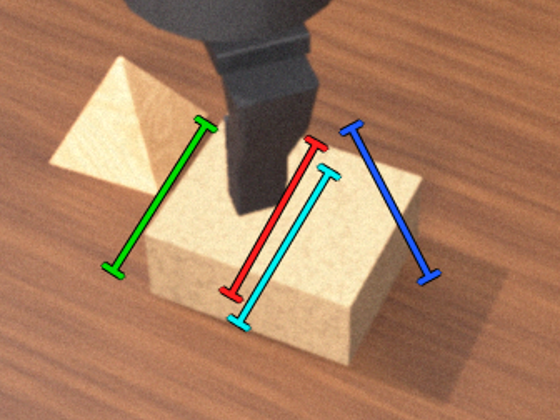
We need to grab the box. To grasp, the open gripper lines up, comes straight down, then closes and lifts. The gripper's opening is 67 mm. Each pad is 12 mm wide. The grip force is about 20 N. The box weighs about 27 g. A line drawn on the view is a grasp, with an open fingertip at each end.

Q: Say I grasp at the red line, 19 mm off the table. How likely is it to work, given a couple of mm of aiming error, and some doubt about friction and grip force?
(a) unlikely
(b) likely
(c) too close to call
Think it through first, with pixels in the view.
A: Open fingertips: [231, 294] and [316, 143]
Way in: clear.
The fingers overlap it by 9 mm from their tips.
Width at the pads: 55 mm
Once gripped, the pads press on it head-on.
Weight: about 27 g
Center of mass: [286, 235], 5 mm horizontally from the middle of where it's gripped
The pads can hold that.
Answer: b
